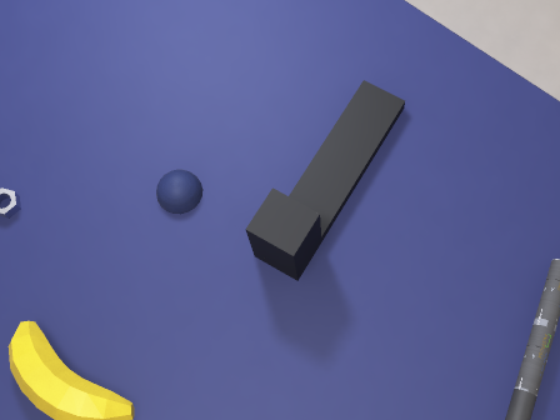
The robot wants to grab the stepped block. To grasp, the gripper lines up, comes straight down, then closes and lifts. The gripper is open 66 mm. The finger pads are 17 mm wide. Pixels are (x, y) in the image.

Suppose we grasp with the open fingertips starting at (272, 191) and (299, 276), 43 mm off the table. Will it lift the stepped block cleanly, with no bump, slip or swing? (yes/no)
yes
